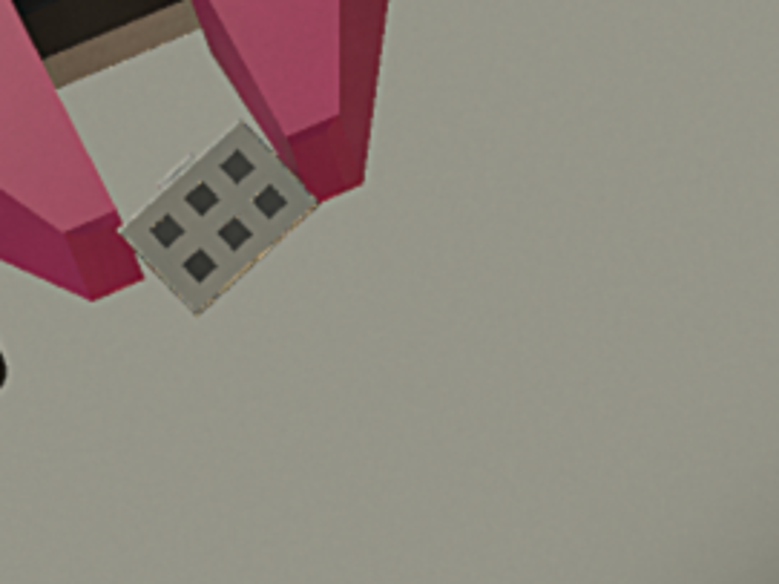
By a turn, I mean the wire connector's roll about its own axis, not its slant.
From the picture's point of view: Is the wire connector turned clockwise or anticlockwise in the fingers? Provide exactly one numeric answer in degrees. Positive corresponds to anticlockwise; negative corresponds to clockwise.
19
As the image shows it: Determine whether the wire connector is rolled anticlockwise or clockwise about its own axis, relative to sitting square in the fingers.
Anticlockwise
